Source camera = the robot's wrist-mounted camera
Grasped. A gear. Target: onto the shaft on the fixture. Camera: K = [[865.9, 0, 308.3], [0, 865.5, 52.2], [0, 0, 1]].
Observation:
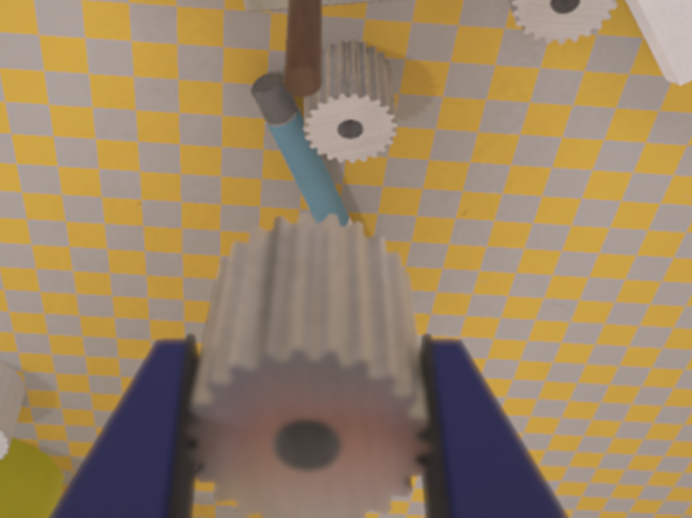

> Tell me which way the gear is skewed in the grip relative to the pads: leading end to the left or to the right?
right
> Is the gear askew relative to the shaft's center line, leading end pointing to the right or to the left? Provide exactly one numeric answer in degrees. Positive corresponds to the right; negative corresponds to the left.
1.1
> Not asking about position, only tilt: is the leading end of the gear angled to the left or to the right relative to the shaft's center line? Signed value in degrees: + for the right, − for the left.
1.1
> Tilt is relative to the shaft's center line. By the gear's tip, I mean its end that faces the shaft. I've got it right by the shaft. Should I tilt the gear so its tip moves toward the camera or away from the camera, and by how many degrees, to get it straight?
Tip toward the camera, 14.5°
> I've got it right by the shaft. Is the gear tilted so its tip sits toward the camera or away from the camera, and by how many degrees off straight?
Tip away from the camera, 14.5°
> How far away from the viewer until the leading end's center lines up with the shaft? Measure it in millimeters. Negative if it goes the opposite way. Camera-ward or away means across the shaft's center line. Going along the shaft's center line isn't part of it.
4.3
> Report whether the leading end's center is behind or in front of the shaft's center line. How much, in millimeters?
in front, 4.3 mm
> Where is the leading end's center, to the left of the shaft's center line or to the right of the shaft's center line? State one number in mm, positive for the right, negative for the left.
2.0
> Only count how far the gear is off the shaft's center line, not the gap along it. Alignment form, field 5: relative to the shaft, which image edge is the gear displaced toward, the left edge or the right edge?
Right edge
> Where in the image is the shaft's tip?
(302, 82)
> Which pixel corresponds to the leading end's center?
(312, 296)
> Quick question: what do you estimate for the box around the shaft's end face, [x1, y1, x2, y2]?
[283, 67, 321, 97]
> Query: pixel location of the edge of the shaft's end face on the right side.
(321, 82)
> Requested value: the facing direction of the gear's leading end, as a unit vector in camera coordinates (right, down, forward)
[0.03, -0.39, 0.92]
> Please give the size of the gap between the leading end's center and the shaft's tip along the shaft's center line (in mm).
44.3 mm
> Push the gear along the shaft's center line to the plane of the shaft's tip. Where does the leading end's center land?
(315, 61)
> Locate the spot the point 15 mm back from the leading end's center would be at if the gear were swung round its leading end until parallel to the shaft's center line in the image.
(311, 418)
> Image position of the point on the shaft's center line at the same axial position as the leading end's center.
(295, 318)
